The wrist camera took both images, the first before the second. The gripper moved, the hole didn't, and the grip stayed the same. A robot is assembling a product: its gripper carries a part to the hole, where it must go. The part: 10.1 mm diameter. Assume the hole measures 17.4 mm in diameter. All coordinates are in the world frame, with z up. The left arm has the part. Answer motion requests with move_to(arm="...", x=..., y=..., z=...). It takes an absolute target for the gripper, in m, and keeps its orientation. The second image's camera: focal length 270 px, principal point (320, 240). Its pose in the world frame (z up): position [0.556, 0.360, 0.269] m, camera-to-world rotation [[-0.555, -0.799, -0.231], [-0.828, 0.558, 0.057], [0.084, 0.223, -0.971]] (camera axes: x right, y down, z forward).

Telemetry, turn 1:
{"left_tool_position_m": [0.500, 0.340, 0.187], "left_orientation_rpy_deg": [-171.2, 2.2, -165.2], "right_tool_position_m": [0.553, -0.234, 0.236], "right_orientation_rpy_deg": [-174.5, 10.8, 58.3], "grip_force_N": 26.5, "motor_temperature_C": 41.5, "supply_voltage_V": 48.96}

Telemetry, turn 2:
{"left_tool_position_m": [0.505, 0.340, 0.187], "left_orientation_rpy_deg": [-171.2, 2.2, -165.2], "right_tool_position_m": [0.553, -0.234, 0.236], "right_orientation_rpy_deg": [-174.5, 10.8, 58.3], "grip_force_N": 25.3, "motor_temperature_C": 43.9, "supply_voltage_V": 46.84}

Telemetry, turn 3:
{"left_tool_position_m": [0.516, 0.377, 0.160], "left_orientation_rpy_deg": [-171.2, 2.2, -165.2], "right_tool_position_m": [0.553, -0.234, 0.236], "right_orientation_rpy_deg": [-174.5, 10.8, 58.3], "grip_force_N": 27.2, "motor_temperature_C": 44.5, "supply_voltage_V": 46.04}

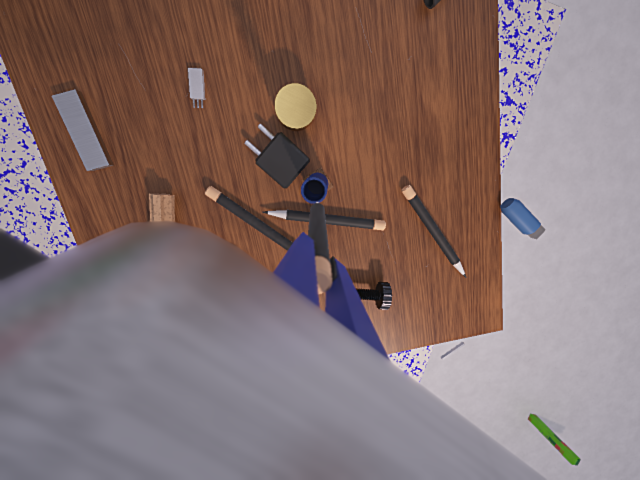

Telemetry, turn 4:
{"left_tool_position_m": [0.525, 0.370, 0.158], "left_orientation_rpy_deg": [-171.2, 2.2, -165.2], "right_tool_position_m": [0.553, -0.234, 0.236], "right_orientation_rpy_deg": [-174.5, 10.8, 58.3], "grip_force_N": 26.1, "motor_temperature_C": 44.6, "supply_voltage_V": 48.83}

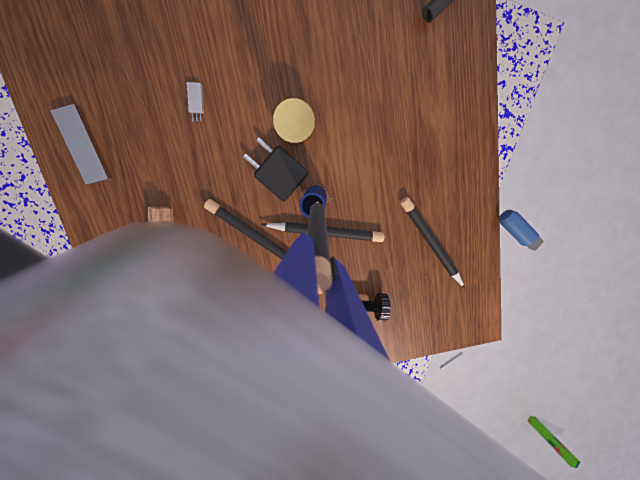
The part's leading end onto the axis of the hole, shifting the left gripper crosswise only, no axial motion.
move_to(arm="left", x=0.524, y=0.376, z=0.157)
